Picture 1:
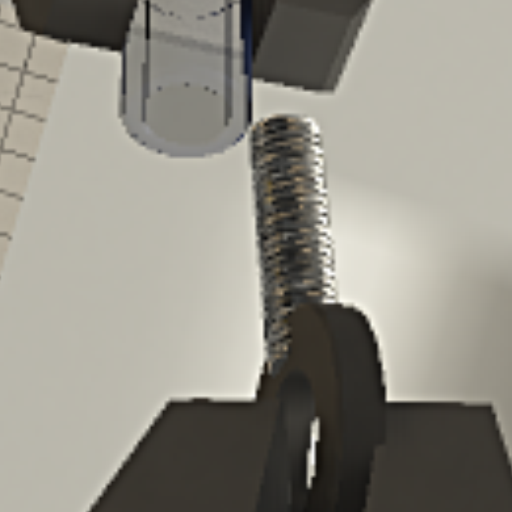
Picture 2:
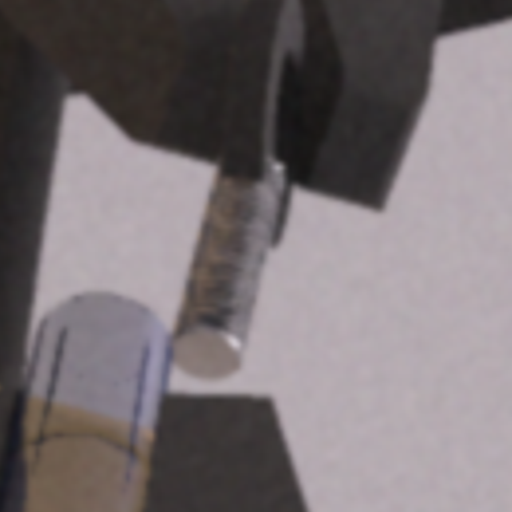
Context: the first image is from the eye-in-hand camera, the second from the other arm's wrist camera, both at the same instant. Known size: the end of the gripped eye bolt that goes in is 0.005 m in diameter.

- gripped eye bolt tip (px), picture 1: [284, 132]
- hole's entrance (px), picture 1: [186, 116]
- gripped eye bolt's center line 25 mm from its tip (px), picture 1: [313, 458]
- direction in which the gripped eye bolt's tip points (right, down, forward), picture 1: [-0.15, -0.85, 0.50]
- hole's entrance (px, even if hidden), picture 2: [104, 345]
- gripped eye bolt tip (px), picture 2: [204, 356]
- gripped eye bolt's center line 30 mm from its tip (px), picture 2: [275, 70]
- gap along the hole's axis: 1.5 mm
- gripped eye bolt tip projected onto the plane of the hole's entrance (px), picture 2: [203, 370]
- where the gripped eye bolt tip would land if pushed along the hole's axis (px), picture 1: [284, 116]
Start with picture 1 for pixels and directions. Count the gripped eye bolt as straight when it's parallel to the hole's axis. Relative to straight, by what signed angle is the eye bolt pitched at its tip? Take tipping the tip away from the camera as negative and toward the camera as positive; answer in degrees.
+10°
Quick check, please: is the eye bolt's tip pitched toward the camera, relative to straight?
Yes
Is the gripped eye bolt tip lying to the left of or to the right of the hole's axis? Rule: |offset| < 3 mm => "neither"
right
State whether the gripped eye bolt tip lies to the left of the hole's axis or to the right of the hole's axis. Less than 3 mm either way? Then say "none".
right
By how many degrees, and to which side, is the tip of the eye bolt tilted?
3° to the left
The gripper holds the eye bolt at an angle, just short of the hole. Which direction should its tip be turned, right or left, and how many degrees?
Right, 3 degrees
